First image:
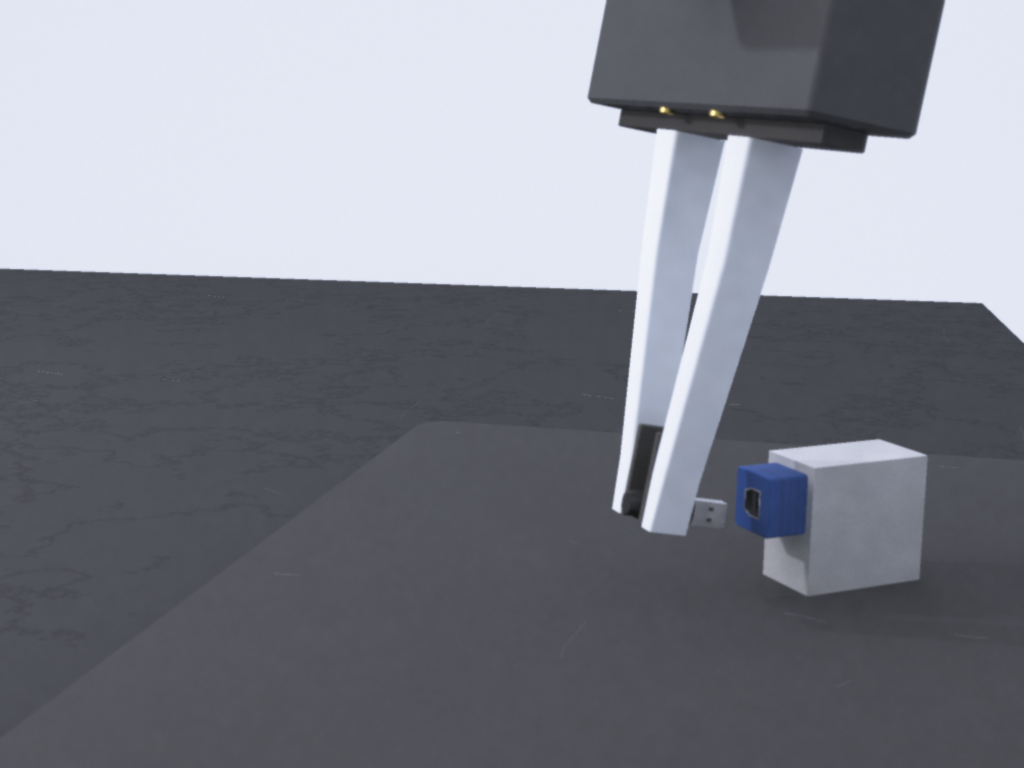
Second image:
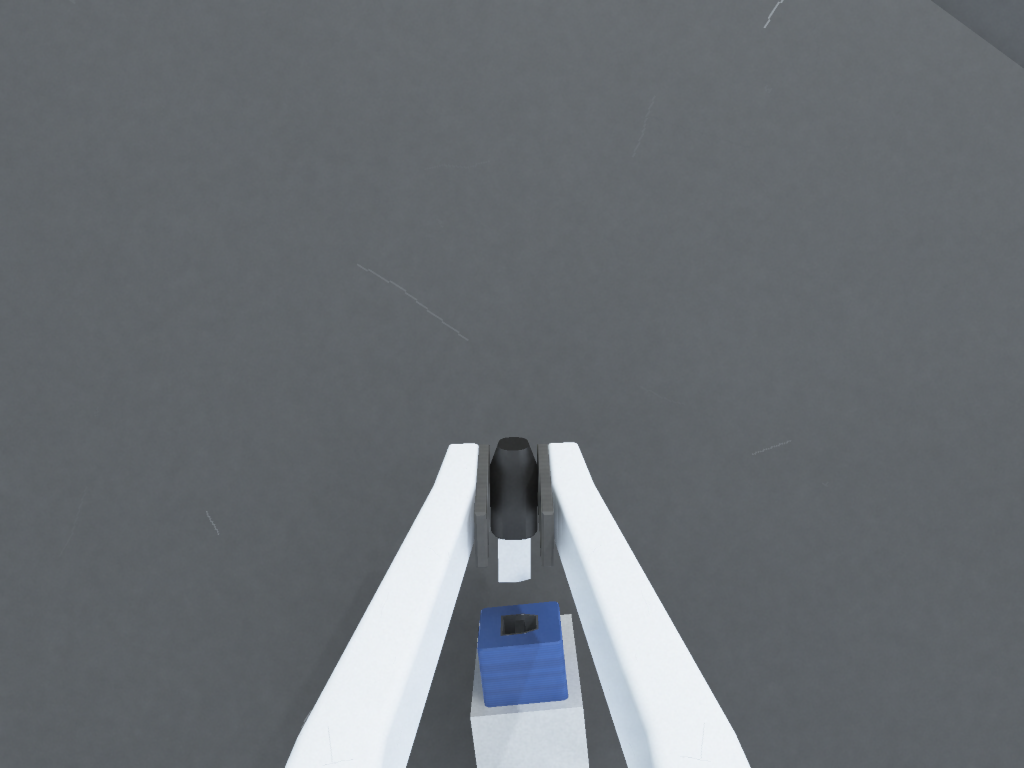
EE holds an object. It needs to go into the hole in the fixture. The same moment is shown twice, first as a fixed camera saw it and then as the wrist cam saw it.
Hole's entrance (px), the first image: [752, 502]
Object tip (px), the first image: [720, 513]
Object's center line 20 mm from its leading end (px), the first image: [664, 507]
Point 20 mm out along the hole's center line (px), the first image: [698, 508]
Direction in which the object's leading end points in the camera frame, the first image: [0.92, 0.13, 0.37]
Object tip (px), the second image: [514, 572]
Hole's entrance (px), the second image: [519, 623]
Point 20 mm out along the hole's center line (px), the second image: [510, 543]
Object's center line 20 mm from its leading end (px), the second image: [513, 497]
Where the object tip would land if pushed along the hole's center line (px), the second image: [520, 618]
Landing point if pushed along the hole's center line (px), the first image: [751, 509]
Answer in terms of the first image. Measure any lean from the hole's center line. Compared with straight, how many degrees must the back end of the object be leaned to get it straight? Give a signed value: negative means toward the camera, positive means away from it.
-2°
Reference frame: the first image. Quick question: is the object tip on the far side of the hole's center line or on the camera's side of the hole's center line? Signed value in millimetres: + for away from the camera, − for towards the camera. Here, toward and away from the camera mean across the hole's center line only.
1
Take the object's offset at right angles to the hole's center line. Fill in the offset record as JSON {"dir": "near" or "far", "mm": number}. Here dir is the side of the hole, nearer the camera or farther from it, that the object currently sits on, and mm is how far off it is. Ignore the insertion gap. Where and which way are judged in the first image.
{"dir": "far", "mm": 1}
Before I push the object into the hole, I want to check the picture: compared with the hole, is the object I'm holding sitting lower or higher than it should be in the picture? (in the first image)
lower
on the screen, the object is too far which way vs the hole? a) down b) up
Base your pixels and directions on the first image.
a
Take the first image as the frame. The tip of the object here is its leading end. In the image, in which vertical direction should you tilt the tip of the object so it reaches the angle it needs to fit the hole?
Up
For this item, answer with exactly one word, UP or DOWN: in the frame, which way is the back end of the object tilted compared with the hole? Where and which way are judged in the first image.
UP
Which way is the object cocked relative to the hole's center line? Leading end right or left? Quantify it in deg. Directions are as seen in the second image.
5° left
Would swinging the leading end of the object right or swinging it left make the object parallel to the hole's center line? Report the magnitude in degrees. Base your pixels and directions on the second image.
5° right
